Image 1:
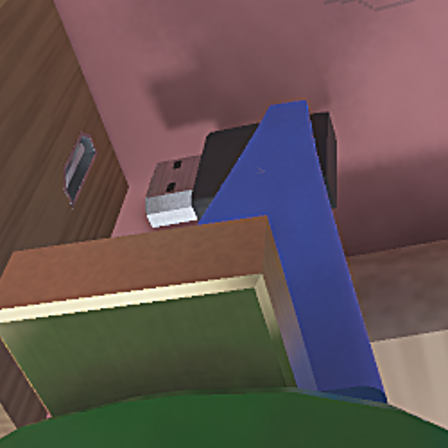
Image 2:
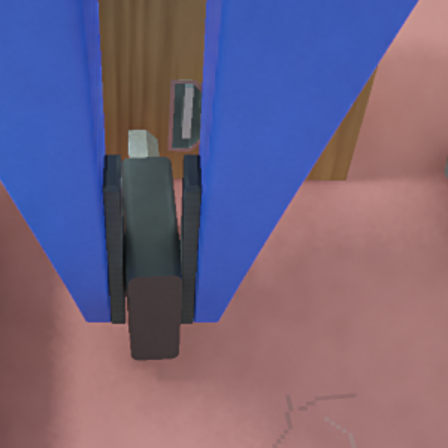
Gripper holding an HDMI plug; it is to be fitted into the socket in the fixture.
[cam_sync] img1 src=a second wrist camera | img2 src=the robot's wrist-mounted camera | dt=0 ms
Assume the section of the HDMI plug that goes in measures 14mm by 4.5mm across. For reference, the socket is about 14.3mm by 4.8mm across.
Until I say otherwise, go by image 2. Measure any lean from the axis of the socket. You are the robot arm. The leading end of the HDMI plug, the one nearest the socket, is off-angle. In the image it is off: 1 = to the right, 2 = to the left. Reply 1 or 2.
2
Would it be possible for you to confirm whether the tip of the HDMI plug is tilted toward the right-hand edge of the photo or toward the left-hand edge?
It is tilted toward the left-hand edge.
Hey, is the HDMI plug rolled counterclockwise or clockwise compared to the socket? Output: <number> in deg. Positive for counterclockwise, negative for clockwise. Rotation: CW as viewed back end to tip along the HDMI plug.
1
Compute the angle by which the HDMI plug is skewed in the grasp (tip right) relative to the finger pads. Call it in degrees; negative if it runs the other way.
-3
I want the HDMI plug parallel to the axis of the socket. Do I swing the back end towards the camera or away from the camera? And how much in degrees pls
1° away
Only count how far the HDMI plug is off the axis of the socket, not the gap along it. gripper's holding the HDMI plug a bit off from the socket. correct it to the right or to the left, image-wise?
to the right
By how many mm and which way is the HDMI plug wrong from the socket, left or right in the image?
7.3 mm left
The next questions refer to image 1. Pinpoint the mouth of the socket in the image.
[79, 164]
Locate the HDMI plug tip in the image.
[154, 190]
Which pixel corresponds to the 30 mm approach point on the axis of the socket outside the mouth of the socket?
[256, 137]
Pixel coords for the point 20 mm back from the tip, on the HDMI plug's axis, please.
[268, 169]
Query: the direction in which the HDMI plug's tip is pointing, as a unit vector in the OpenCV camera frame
[-0.98, 0.18, 0.12]
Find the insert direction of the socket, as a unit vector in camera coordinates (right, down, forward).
[-0.99, 0.15, 0.07]
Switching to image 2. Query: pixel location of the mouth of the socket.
[187, 117]
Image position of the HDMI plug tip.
[143, 162]
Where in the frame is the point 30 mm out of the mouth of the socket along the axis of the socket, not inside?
[192, 258]
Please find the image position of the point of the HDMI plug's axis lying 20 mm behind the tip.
[150, 259]
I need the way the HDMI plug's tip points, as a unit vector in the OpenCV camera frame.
[-0.06, -0.78, 0.62]
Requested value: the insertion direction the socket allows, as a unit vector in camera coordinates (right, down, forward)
[0.00, -0.80, 0.61]
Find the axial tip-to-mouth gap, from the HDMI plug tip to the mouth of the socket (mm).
10.7
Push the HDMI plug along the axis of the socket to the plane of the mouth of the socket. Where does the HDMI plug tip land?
[143, 115]
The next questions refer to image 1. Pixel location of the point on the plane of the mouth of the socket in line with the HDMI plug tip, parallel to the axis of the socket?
[94, 199]
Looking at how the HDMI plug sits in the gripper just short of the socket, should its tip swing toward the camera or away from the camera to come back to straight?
Its tip should swing 3° toward the camera.
